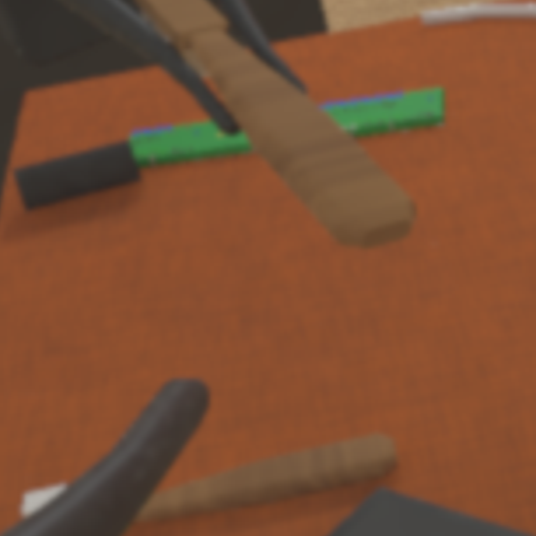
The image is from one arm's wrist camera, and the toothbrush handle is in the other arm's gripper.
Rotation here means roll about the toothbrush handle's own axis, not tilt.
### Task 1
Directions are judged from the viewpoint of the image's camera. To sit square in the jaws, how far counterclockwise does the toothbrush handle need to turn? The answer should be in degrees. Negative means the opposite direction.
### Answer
13

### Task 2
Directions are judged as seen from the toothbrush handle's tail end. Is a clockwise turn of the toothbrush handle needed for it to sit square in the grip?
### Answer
Yes
